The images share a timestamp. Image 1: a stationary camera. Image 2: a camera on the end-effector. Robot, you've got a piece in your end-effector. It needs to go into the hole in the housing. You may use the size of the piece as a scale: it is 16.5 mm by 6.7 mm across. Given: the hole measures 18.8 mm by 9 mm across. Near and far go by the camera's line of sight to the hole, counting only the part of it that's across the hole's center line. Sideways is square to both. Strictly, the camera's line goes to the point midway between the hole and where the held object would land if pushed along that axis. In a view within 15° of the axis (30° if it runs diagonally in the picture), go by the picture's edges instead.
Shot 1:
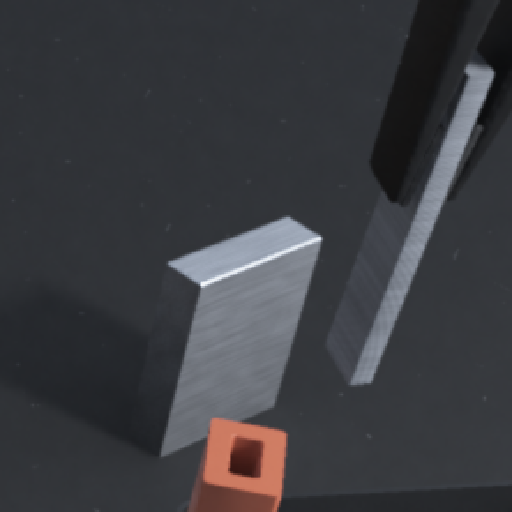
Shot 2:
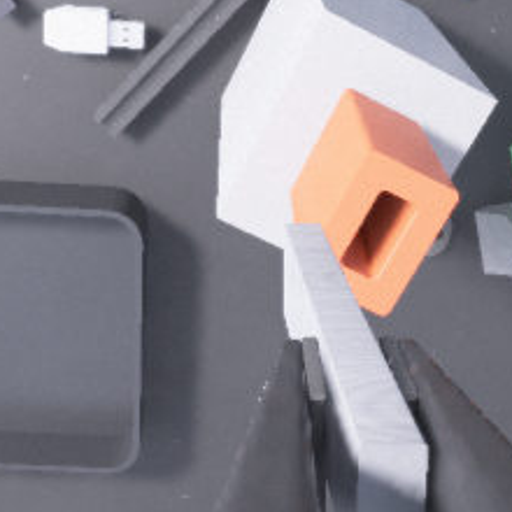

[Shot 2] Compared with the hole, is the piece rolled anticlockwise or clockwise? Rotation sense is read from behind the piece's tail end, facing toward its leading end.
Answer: anticlockwise
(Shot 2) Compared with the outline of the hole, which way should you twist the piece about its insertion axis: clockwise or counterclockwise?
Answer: Twist it clockwise.
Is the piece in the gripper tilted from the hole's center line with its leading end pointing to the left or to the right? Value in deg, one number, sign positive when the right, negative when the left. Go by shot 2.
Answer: -4
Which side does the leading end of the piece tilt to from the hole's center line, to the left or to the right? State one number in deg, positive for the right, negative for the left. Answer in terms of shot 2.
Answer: -4
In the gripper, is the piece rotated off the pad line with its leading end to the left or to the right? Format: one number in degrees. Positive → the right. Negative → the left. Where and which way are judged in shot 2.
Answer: -3
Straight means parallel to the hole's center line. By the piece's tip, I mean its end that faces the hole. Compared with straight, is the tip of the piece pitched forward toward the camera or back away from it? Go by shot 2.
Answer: The tip is pitched back away from the camera.
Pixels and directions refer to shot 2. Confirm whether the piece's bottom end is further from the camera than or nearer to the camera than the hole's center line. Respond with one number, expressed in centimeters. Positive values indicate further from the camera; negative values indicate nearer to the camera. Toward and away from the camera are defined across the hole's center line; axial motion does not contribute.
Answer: -1.18
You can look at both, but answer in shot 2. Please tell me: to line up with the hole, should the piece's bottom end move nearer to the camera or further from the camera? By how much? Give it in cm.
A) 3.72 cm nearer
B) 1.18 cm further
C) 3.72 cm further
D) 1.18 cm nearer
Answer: B
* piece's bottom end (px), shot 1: (347, 363)
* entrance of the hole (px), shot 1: (245, 456)
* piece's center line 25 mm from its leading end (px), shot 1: (374, 293)
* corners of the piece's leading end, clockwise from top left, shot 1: (324, 344), (346, 341), (371, 382), (348, 385)
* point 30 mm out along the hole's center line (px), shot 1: (269, 370)
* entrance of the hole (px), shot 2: (378, 235)
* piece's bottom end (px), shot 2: (302, 268)
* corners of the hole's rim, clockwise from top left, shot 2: (382, 188), (419, 207), (375, 281), (338, 264)
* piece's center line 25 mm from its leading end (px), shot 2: (315, 308)
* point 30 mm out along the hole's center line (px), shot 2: (396, 292)
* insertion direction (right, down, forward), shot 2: [-0.02, -0.45, 0.89]
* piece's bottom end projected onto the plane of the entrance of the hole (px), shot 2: (292, 202)
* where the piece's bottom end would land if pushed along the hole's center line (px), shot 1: (315, 466)
